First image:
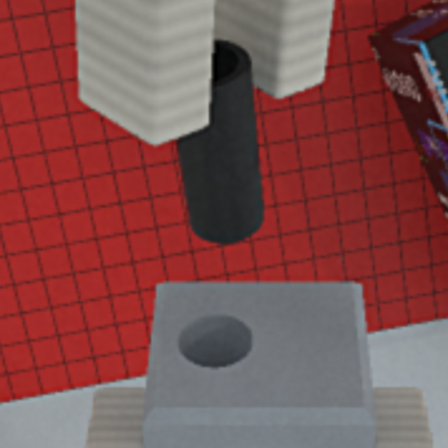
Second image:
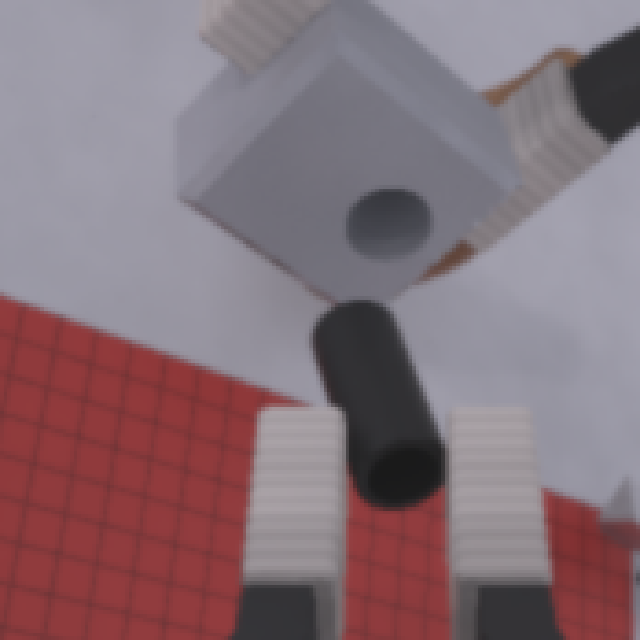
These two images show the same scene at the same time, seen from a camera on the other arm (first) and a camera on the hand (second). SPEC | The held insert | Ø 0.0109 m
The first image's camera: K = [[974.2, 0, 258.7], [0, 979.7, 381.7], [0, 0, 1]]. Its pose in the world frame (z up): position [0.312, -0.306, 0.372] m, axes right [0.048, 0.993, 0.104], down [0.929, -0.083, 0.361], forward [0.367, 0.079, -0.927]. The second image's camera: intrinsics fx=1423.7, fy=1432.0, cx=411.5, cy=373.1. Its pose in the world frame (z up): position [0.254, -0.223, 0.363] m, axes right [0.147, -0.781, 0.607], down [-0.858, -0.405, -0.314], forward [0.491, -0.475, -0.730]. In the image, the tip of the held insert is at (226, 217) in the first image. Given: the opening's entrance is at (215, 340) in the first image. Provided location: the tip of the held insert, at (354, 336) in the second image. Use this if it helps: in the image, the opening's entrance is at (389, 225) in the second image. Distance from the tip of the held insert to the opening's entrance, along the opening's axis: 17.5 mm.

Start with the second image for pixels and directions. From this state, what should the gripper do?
Swing the held insert's tail end 7 degrees left, pivoting on its leading end. Move the held insert 6.6 mm right and 2.8 mm toward the camera. Then guide it straight in.
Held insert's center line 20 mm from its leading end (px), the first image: (211, 97)
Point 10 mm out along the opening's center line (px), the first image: (213, 289)
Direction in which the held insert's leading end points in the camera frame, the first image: [0.07, 0.61, 0.79]
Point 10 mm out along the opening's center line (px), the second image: (398, 271)
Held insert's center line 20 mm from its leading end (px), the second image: (392, 445)
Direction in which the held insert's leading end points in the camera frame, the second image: [-0.24, -0.62, 0.75]
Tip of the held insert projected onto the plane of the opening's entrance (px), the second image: (341, 251)
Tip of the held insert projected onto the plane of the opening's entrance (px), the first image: (229, 309)
